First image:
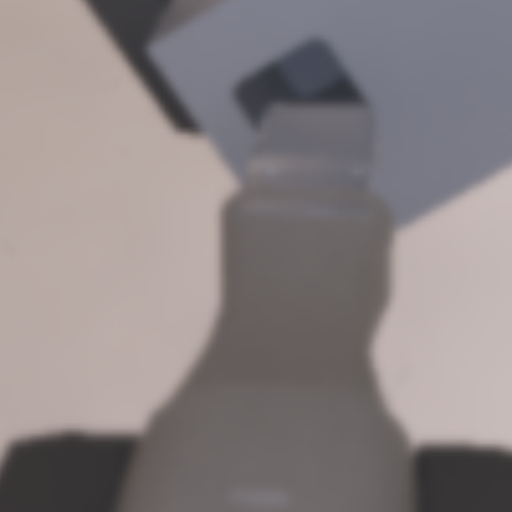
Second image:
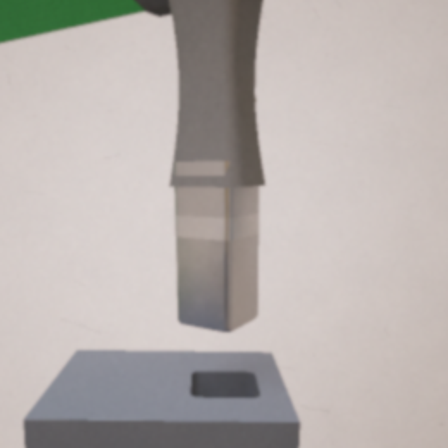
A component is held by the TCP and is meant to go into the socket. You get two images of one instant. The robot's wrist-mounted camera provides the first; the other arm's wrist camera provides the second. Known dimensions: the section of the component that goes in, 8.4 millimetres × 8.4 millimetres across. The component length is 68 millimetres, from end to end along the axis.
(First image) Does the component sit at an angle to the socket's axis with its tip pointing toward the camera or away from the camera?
Away
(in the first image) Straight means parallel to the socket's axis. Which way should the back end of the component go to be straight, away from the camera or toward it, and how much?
Away from the camera, 2 degrees.
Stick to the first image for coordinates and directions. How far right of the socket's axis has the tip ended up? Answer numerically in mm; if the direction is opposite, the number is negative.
1.8
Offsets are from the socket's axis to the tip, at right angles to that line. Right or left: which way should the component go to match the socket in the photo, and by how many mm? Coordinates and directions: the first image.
Left, 1.8 mm
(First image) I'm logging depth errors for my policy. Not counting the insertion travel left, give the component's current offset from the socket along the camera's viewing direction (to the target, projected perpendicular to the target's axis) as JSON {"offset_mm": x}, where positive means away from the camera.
{"offset_mm": 0.6}
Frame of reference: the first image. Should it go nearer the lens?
Yes
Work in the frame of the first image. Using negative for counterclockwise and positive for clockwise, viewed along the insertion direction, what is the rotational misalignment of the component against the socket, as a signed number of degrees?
+34°
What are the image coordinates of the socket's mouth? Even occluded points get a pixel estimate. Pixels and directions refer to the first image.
(304, 105)
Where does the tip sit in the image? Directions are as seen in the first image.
(319, 156)
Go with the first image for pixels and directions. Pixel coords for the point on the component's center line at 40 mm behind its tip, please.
(279, 445)
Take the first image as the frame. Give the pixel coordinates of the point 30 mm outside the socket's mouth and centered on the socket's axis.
(272, 280)
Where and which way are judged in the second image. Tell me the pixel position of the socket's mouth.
(224, 383)
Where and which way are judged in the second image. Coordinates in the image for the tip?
(218, 320)
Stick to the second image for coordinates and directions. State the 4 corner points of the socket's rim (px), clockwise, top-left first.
(191, 371), (254, 371), (261, 398), (190, 397)
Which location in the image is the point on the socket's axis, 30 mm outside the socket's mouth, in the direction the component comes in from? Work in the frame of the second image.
(229, 154)
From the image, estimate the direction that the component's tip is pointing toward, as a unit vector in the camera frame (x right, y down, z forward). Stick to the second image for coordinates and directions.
[0.01, 0.98, 0.21]
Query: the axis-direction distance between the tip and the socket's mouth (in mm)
8.3 mm
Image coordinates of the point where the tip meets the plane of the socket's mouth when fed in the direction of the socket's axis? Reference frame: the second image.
(217, 378)
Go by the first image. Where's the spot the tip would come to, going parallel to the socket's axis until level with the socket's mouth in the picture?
(324, 116)
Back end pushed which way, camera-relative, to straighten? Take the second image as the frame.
Away from the camera.
